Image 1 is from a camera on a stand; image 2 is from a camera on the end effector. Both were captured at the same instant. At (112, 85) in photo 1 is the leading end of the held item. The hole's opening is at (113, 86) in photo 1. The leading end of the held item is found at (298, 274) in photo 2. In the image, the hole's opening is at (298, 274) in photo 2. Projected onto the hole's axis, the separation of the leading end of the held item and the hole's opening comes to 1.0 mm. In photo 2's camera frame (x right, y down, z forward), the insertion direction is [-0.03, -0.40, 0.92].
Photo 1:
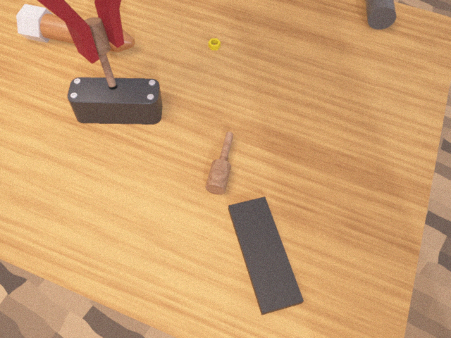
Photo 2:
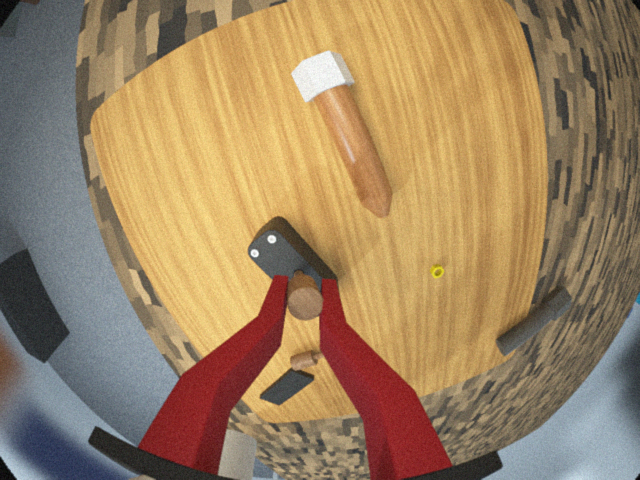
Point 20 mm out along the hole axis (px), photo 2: (296, 293)
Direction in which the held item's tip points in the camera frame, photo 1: [0.12, 0.73, 0.67]

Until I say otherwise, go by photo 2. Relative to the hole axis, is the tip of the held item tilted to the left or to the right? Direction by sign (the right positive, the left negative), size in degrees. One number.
-4.8

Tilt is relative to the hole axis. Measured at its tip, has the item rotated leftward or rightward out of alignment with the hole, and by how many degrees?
Leftward, 4.8°
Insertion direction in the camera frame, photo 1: [-0.03, 0.52, 0.86]
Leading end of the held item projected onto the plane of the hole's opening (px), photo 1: (112, 86)
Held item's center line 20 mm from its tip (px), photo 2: (300, 284)
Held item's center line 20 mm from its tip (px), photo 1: (104, 61)

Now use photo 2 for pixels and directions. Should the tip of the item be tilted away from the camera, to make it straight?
No

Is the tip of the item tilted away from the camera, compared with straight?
Yes
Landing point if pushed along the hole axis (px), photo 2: (298, 273)
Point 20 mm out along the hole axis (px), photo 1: (107, 67)

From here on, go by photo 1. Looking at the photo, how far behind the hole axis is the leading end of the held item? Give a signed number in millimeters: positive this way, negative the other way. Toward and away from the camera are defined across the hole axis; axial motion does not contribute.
0
